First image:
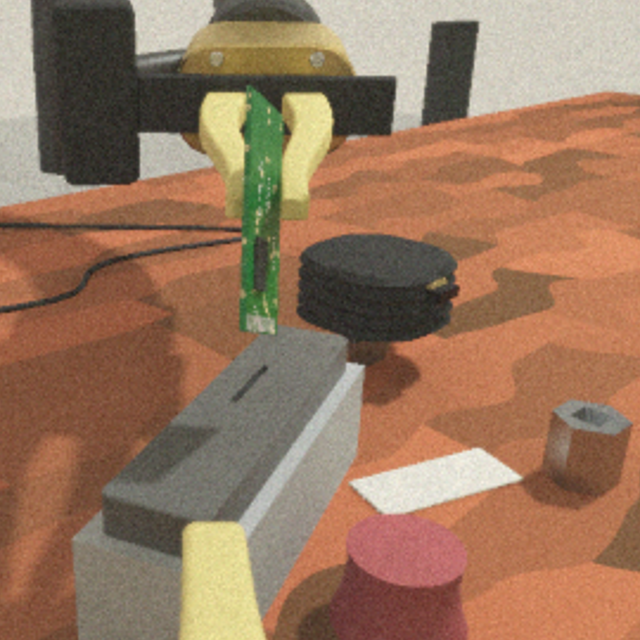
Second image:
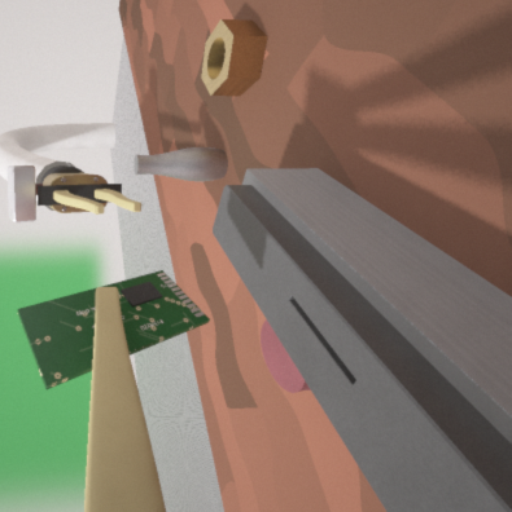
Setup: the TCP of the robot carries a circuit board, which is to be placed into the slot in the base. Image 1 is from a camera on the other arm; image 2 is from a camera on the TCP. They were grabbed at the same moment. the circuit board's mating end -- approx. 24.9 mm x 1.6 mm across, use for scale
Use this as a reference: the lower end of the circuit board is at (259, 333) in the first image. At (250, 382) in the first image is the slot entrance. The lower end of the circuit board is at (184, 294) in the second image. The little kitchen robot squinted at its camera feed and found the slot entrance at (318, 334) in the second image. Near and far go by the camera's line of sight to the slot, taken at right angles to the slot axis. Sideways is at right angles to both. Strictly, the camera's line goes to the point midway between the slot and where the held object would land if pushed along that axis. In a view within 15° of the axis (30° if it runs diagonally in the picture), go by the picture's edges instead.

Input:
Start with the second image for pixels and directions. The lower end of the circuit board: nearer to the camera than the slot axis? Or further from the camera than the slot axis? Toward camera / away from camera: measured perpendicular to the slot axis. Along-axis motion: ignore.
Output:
further
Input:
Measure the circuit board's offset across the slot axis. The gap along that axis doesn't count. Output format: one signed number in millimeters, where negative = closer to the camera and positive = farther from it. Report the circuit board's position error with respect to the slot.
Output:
24.9
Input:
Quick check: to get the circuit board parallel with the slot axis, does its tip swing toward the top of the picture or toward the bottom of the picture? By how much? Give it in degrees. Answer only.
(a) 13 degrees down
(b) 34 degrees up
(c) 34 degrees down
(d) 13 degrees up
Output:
a
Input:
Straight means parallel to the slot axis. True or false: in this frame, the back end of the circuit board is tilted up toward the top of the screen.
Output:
False
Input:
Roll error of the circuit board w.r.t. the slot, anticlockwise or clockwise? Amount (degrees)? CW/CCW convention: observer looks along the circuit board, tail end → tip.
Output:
anticlockwise, 2 degrees
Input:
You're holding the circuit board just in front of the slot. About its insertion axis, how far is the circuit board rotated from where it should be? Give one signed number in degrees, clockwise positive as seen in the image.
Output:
-2°
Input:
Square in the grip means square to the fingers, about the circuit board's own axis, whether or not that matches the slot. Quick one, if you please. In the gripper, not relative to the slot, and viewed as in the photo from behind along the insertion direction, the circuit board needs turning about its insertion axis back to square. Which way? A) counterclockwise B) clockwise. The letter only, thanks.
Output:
A
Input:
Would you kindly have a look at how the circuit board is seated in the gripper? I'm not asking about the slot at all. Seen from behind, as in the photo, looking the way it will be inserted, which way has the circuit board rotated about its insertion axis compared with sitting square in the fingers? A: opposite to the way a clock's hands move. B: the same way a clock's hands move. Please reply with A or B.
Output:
B
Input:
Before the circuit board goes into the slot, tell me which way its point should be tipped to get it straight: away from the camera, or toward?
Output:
Toward
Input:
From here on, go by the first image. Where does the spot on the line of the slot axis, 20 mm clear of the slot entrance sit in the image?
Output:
(252, 317)
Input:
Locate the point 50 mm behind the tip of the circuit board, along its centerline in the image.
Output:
(265, 128)
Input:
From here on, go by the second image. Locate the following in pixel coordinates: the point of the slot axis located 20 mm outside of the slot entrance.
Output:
(248, 338)
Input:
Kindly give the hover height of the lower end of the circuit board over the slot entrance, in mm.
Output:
27.4 mm
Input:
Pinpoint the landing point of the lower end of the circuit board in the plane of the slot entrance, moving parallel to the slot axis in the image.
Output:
(257, 290)
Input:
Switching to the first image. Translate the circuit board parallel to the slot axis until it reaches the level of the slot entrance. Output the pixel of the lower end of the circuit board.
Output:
(255, 432)
